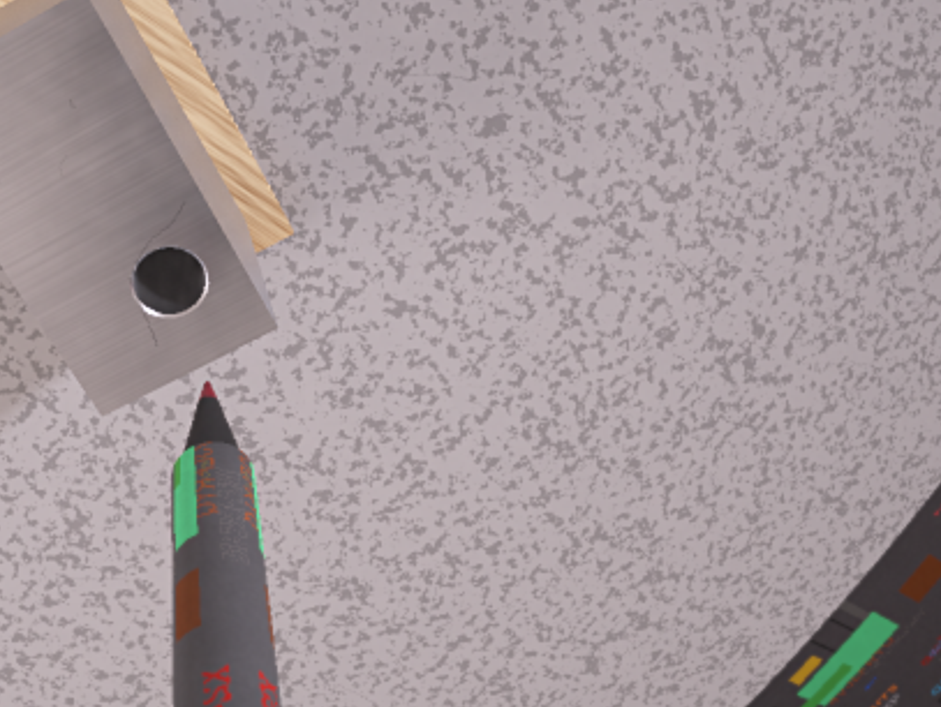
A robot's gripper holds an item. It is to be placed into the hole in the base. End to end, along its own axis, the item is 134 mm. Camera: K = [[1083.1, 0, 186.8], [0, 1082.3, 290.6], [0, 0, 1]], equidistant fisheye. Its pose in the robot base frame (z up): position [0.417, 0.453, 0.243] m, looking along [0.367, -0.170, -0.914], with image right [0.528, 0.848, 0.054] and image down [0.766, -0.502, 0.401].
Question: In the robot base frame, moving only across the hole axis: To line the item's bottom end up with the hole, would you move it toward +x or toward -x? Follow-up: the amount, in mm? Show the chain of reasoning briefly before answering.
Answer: Move to the right ≈ -4.2 mm, along [0.43, 0.90, 0.00]
Move away from the viewer ≈ -8.0 mm, along [0.90, -0.43, 0.00]
x: -4.2 × 0.43 + -8.0 × 0.9 = -9.0 mm
Final answer: 9.0 mm -x

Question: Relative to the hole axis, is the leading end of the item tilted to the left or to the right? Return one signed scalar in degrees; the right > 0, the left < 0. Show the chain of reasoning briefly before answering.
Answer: Leading end at [207, 384]
50 mm back along its center line: [219, 589]
If it were straight, that would be at [235, 578]
The difference has a component of 17.1 px to the left
At about 8.12 px/mm, that's 17.1 / 8.12 = 2.1 mm
Its rear end leans asin(2.1 / 50) = 2° that way, so its leading end points to the right
Final answer: 2

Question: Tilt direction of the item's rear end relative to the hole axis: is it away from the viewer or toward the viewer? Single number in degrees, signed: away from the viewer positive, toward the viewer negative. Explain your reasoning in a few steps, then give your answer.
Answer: If it were straight, the item would be seen about 29° from end-on
It's seen about 31° from end-on
Its rear end leans 31 - 29 = 2° away from the viewer, so its leading end points toward the viewer
Final answer: 2

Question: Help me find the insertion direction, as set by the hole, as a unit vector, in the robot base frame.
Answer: [0.00, 0.00, -1.00]

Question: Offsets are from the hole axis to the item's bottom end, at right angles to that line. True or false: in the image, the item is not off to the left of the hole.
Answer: True

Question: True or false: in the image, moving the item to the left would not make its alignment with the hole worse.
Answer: True

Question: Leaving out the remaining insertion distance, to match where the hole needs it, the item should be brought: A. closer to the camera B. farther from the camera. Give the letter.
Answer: A

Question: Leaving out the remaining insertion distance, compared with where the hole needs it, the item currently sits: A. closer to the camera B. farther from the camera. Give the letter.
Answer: B

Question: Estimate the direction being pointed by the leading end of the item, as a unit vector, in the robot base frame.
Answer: [-0.01, 0.05, -1.00]

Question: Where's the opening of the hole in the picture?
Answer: [169, 282]

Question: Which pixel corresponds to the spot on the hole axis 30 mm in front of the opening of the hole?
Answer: [177, 358]

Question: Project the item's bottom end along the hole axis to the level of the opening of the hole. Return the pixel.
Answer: [197, 319]
